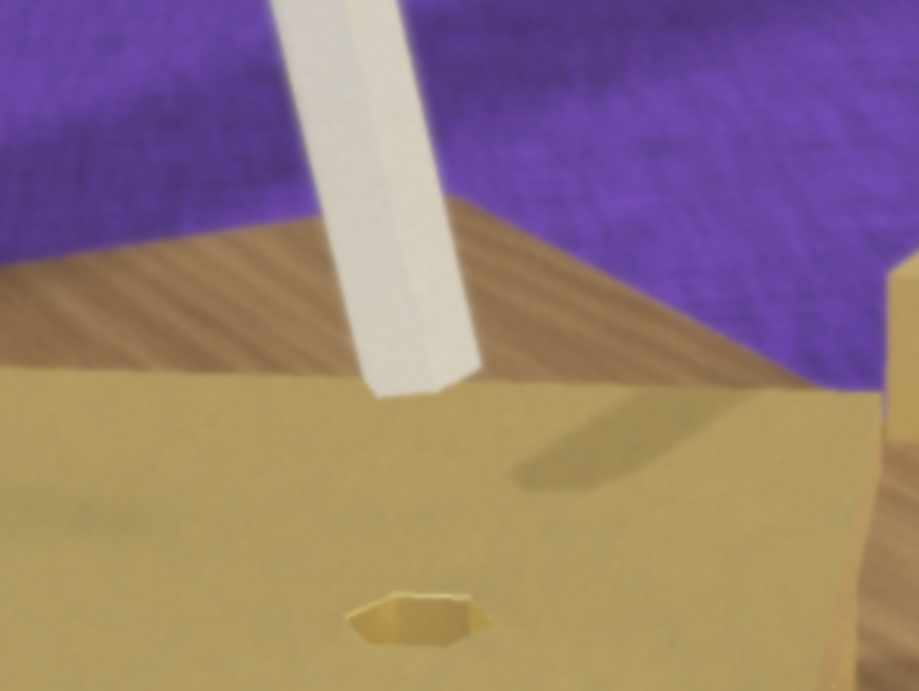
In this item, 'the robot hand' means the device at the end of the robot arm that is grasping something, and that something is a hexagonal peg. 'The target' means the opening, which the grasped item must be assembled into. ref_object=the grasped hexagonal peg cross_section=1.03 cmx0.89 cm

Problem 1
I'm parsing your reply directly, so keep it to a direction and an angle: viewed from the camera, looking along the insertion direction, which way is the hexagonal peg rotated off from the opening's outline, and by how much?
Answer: clockwise 6.0°

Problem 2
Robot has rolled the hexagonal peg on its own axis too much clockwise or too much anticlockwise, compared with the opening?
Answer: clockwise

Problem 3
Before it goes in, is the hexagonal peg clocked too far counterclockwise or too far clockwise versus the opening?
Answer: clockwise

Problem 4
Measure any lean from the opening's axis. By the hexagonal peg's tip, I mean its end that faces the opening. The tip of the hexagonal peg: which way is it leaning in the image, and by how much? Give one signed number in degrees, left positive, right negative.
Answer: -10.9°

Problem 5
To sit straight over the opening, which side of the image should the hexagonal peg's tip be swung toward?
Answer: Left

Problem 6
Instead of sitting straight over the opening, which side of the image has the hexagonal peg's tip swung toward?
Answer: Right

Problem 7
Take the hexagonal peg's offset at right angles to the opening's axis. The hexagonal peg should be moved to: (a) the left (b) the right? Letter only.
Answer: a

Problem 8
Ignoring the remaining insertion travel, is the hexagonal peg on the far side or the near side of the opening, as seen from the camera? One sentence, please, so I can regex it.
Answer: It is on the far side.
